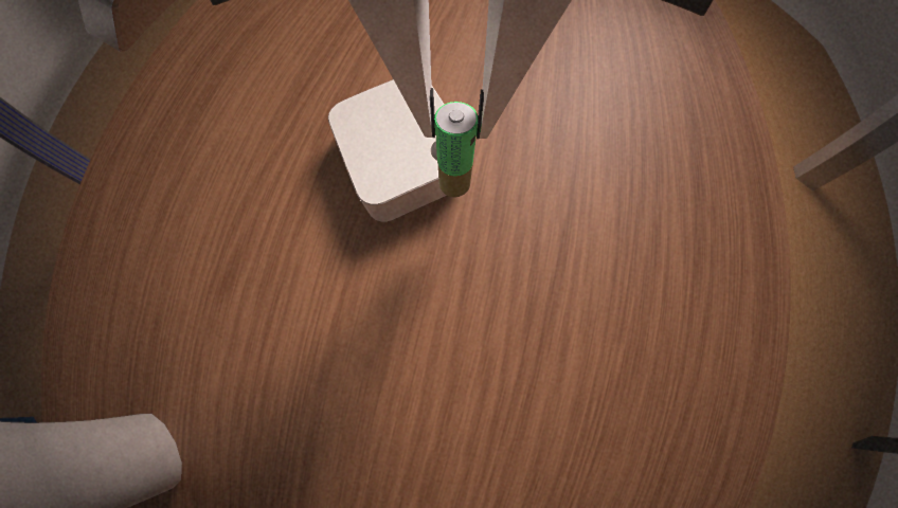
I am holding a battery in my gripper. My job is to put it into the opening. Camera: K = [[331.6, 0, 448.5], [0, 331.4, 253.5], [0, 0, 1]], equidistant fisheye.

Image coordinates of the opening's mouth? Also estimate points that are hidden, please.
(445, 150)
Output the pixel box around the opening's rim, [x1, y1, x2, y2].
[430, 137, 460, 162]
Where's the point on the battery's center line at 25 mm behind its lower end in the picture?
(455, 155)
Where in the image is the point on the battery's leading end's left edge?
(439, 183)
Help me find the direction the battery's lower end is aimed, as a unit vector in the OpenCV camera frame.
[0.01, 0.24, 0.97]
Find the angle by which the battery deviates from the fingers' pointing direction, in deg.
4.3
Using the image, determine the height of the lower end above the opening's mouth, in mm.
11.4
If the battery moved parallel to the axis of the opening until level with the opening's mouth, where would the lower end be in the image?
(454, 193)
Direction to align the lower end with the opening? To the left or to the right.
left
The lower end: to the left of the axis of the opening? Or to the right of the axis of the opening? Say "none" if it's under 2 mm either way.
right
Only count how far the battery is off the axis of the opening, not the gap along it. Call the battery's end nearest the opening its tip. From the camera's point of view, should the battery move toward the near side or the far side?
Toward the far side.
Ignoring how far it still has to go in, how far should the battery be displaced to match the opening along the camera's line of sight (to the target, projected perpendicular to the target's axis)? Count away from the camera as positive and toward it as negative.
+25.1 mm
